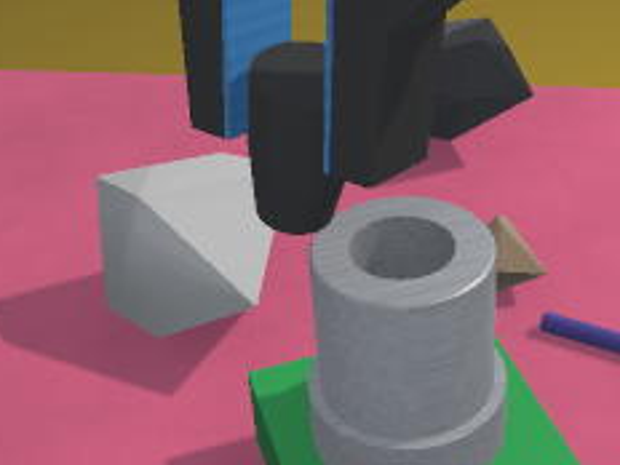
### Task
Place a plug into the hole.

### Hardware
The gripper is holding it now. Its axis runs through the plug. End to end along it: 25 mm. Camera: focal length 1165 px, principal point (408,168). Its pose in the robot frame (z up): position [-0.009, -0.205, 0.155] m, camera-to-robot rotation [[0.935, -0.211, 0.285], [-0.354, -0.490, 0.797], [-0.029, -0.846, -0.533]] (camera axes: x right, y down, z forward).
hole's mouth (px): (402,246)
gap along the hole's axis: 4 mm

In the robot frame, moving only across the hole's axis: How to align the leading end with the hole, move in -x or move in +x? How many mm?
13 mm +x

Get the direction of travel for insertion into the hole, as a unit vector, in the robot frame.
[0.00, 0.00, -1.00]
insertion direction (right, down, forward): [0.03, 0.85, 0.53]
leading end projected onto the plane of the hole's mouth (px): (297,230)
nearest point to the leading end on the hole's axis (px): (401,225)

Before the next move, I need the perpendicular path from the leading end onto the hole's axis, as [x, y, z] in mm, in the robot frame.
[13.3, -10.4, 0.0]
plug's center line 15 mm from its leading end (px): (303,130)

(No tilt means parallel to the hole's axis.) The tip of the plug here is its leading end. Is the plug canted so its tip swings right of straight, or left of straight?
Left

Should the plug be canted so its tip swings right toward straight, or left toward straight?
Right
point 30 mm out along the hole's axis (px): (395,68)
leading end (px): (295,208)

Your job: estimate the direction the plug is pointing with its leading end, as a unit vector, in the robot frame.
[-0.12, 0.17, -0.98]

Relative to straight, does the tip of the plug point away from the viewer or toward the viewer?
away

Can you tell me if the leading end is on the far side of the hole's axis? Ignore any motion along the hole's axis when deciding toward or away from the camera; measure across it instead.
yes
